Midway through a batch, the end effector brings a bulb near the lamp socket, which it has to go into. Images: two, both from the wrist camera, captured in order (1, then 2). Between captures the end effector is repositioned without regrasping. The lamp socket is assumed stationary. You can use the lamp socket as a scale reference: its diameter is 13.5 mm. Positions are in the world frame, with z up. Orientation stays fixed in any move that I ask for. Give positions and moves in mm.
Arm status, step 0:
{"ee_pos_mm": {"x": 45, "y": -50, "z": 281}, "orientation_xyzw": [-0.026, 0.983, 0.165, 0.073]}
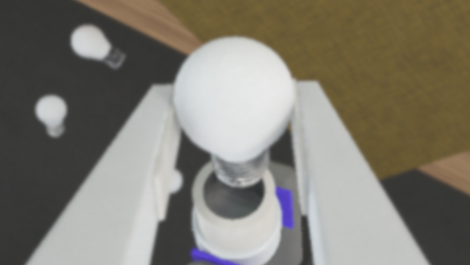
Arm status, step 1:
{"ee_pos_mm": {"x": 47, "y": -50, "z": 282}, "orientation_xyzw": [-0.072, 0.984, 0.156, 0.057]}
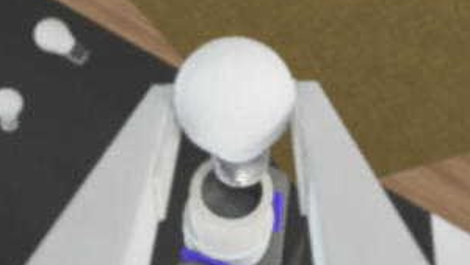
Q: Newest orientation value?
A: [-0.072, 0.984, 0.156, 0.057]

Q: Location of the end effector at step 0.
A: {"x": 45, "y": -50, "z": 281}
